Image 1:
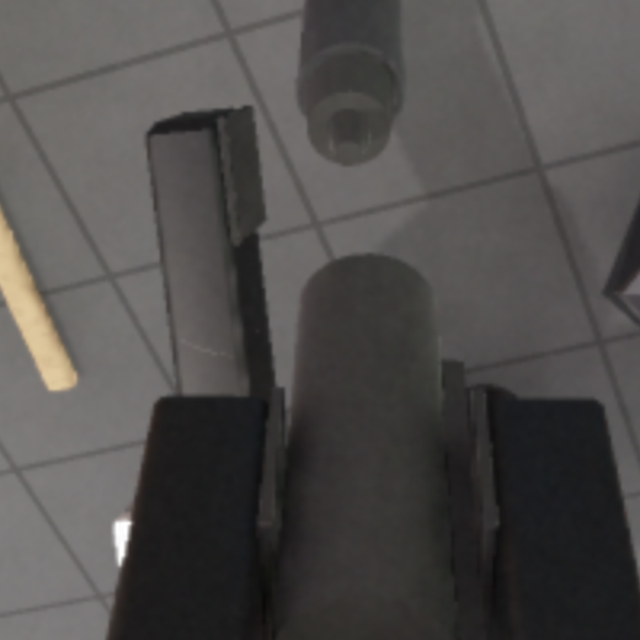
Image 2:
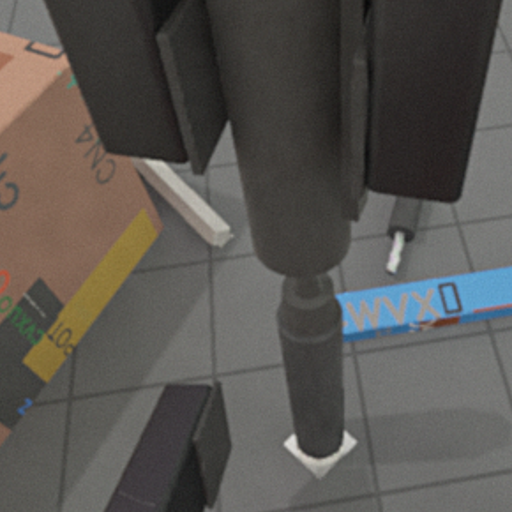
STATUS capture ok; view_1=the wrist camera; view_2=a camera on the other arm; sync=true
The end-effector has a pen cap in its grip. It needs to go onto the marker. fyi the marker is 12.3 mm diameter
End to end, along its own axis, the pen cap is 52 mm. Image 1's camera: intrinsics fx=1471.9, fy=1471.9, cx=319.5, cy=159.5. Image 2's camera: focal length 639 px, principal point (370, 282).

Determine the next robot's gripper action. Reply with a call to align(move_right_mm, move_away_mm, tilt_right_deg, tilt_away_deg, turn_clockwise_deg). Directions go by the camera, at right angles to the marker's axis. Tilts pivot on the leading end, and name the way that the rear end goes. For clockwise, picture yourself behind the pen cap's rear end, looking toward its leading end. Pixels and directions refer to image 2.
align(0.3, 9.6, 0, 0, 0)
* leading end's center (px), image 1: (367, 309)
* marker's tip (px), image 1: (348, 154)
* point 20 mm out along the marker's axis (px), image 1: (345, 240)
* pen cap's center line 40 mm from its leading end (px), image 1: (365, 559)
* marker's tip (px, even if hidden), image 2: (306, 268)
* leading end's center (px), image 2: (302, 239)
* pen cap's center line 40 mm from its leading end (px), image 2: (283, 20)
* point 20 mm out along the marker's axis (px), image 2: (300, 200)
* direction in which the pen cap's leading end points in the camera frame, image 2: [-0.03, 0.58, 0.81]
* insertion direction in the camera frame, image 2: [-0.03, 0.59, 0.81]
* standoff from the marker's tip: 20.8 mm
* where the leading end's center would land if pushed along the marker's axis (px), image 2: (308, 308)
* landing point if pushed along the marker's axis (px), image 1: (368, 215)

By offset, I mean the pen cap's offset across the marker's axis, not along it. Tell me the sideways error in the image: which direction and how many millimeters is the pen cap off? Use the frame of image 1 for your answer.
Right, 2.8 mm

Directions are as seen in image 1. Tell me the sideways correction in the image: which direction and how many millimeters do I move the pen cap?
Left, 2.8 mm
